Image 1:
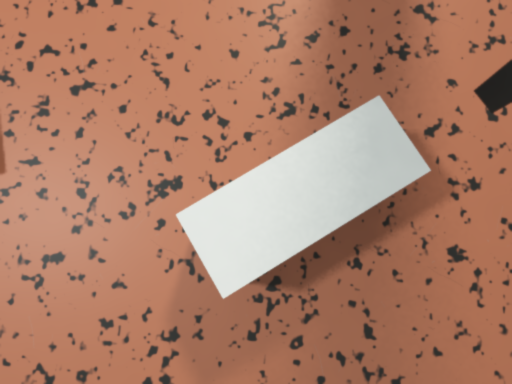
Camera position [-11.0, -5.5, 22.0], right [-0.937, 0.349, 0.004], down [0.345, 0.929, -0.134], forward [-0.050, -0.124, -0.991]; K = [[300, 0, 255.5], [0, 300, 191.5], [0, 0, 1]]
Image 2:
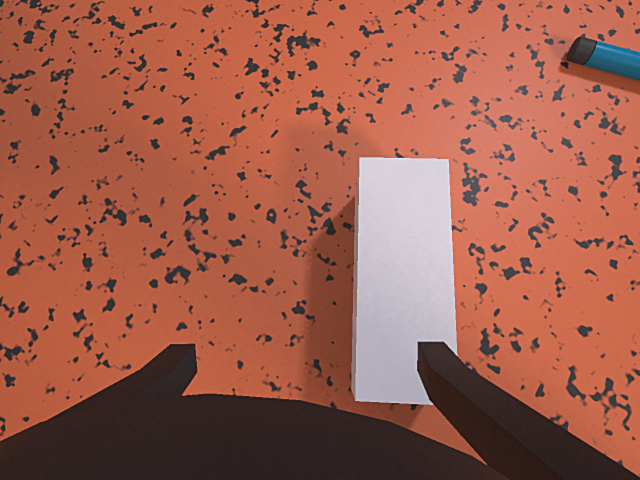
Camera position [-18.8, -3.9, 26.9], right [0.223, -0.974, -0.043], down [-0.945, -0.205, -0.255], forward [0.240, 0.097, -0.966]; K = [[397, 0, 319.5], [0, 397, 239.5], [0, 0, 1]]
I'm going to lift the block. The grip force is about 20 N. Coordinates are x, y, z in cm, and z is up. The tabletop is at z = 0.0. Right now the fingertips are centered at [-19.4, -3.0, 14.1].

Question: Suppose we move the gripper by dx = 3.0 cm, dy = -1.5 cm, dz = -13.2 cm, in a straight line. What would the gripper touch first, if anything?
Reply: The block

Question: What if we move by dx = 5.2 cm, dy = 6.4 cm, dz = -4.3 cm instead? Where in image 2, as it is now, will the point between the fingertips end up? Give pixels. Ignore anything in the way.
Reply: [205, 207]

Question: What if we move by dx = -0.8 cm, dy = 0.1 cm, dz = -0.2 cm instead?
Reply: [298, 381]

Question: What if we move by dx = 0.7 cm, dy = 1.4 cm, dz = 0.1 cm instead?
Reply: [268, 325]

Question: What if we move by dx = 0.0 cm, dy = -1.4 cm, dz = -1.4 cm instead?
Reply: [349, 365]
